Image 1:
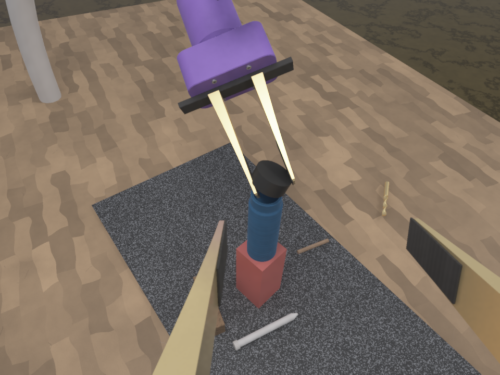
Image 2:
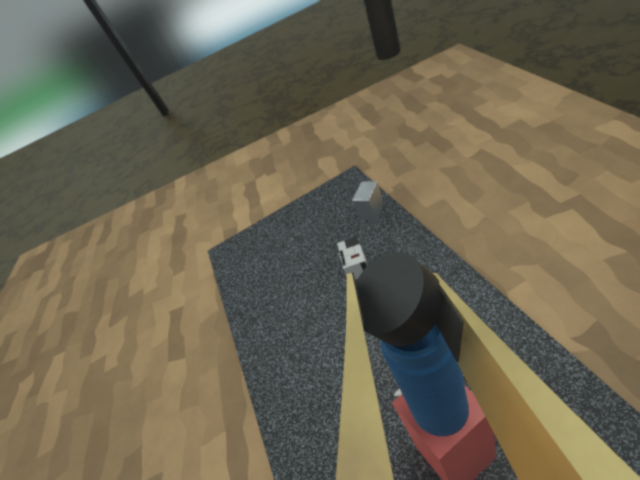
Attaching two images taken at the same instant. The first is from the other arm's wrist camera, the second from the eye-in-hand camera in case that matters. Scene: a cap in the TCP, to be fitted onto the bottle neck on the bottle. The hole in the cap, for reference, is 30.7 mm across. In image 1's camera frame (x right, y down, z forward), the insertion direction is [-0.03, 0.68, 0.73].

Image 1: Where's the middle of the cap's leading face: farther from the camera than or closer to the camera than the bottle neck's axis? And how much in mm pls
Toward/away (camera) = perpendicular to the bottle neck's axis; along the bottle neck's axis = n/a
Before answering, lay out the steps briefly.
Image 1: lower end at [267, 184], bottle neck at [266, 193]
Image 2: lower end at [405, 305], bottle neck at [411, 325]
Let g be the gap along the axis, d the offset away from image 1's camera, and s the offset to the right in image 1
s ≈ 0.2 mm
In image 1 it looks 8.5 mm out along the axis: 0.67 g + 0.74 d = 8.5
In image 2 it looks 8.4 mm out along the axis: 0.53 g - 0.77 d + 0.36 s = 8.4
Solving: g = 14.0 mm, d = -1.2 mm
=> Closer, 1.2 mm

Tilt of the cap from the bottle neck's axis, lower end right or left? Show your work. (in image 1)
Lower end at [267, 184]
10 mm back along its center line: [272, 176]
If it were straight, that would be at [268, 176]
The difference has a component of 4.2 px right
At about 1.13 px/mm, that's 4.2 / 1.13 = 3.7 mm
Its top leans asin(3.7 / 10) = 22° that way, so its lower end points left
=> Left

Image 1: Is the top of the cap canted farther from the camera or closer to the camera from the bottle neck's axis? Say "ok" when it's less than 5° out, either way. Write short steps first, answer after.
Lower end at [267, 184]
10 mm back along its center line: [272, 176]
If it were straight, that would be at [268, 176]
The difference has a component of 1.4 px farther from the camera
At about 0.8 px/mm, that's 1.4 / 0.8 = 1.7 mm
Its top leans asin(1.7 / 10) = 10° that way, so its lower end points closer to the camera
=> Farther
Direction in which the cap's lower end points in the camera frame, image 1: [-0.41, 0.72, 0.56]
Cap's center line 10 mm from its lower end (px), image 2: [390, 295]
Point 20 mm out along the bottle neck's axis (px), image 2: [402, 299]
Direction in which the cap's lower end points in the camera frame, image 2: [0.69, 0.48, 0.55]
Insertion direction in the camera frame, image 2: [0.34, 0.67, 0.66]
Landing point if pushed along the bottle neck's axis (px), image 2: [411, 323]
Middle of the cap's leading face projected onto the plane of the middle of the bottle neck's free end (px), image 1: [266, 194]

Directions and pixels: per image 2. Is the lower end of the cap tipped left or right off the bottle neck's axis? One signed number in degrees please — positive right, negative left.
24
